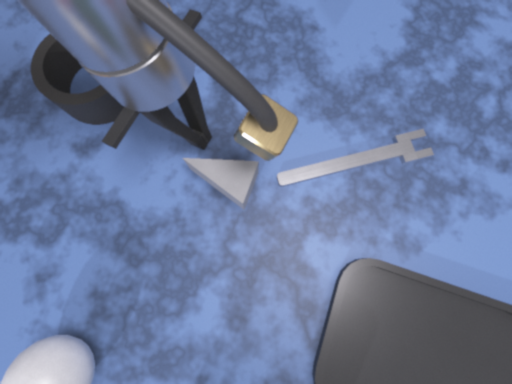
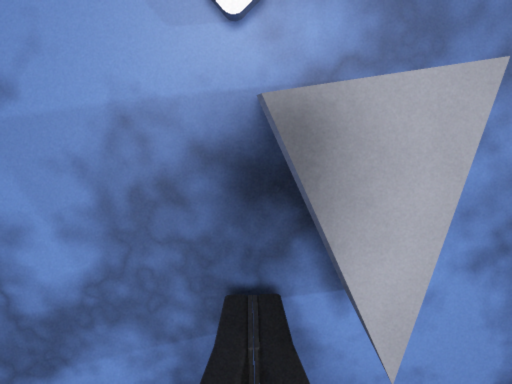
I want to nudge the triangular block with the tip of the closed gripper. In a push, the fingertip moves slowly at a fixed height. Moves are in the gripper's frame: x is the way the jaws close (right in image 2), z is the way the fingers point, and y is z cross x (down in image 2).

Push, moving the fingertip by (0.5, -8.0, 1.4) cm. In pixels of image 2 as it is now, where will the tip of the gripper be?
(264, 75)

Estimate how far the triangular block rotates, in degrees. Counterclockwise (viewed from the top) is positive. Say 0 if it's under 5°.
-20

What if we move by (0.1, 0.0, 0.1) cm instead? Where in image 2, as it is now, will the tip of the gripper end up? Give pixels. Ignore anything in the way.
(256, 314)
